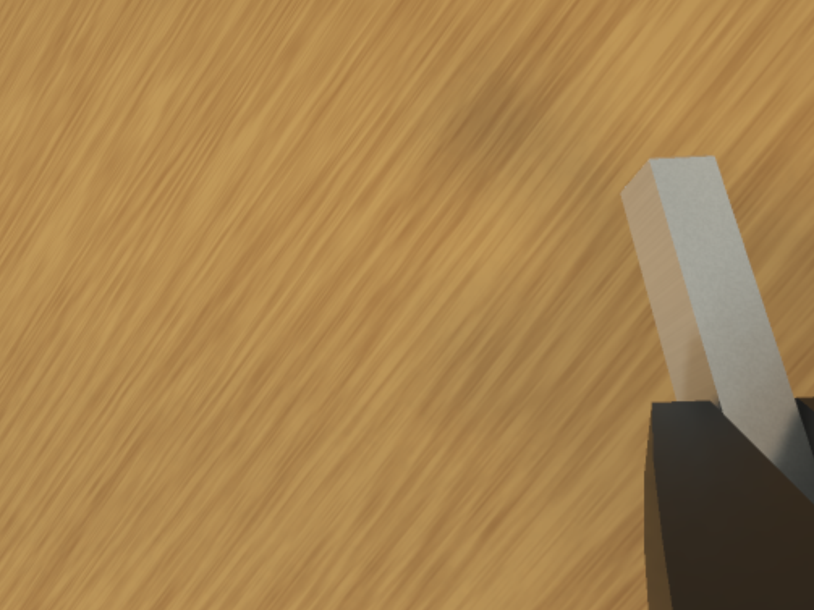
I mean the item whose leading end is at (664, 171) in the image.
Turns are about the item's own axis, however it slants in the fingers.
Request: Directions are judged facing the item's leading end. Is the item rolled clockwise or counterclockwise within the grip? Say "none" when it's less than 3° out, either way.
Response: counterclockwise
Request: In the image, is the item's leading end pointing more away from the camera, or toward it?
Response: away
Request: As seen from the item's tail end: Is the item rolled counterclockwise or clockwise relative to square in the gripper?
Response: clockwise
